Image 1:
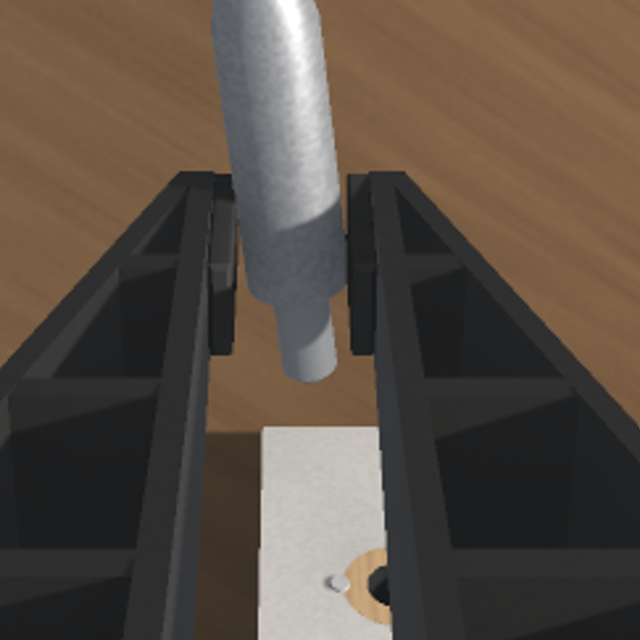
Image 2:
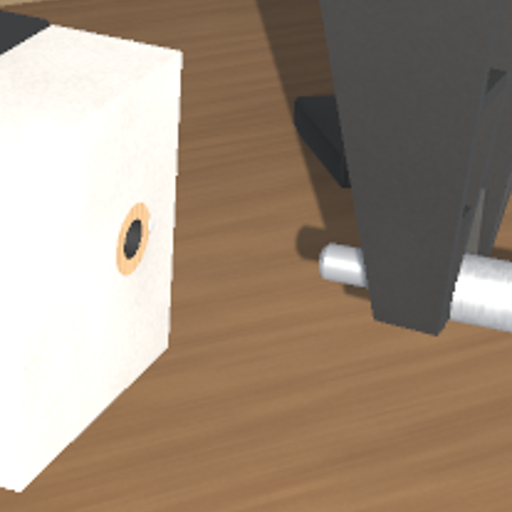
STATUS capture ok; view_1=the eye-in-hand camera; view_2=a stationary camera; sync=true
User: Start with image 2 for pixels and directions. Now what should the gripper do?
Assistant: Swing the held barrel plug's rear end 3 deg toward the bottom of the picture and 6 deg toward the viewer, pivoting on its tip. Move the held barrel plug 3.8 mm toward the bottom of the picture and 8.4 mm toward the viewer. Then slide it straight in.
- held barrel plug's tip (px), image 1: [310, 370]
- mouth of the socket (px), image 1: [396, 585]
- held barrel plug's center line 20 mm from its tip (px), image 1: [287, 198]
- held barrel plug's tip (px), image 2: [322, 260]
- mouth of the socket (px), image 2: [133, 239]
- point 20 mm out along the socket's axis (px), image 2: [254, 269]
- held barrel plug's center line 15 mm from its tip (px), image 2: [420, 279]
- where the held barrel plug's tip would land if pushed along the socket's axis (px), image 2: [159, 220]
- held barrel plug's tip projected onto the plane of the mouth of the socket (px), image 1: [309, 581]
